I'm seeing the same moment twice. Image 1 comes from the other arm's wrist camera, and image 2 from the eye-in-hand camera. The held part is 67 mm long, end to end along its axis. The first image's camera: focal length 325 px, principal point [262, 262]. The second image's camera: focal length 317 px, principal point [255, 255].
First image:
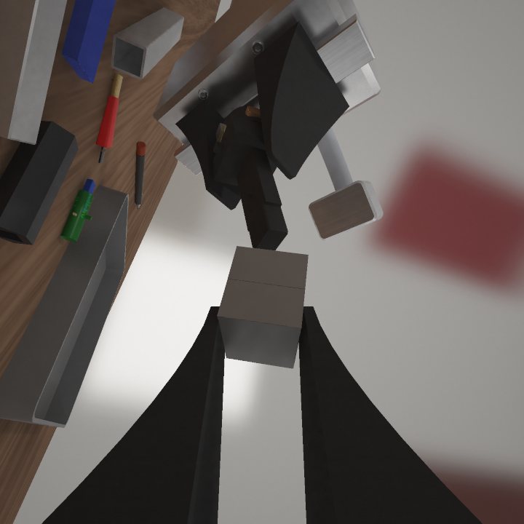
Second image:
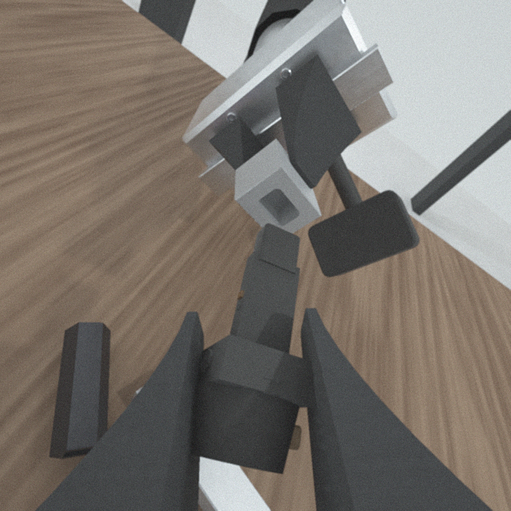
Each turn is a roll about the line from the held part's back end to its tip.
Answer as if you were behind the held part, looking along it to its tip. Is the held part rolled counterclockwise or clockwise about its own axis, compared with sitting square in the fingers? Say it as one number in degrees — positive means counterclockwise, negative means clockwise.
-25
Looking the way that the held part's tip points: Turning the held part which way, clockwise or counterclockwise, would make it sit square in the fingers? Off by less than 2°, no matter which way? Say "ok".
Counterclockwise
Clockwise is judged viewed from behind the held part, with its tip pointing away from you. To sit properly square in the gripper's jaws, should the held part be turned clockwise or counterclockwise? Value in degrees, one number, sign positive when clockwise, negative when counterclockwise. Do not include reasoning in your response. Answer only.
-25
